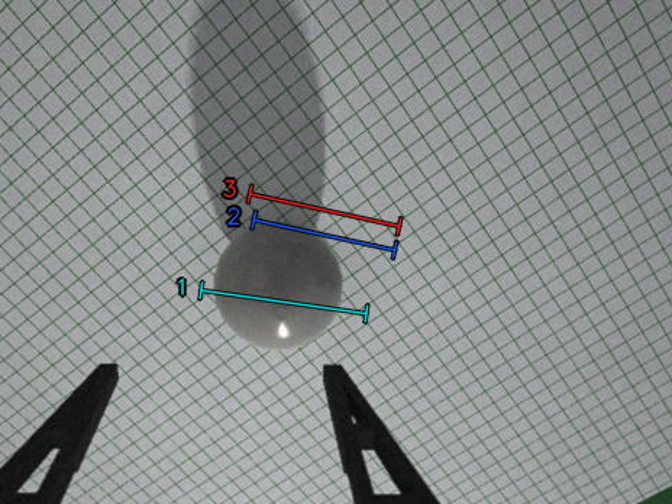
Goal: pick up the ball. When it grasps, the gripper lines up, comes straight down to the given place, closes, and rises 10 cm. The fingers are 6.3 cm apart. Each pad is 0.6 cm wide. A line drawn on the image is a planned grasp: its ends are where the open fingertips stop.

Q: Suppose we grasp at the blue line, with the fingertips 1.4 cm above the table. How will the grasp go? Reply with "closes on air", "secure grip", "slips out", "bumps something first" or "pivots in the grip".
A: bumps something first
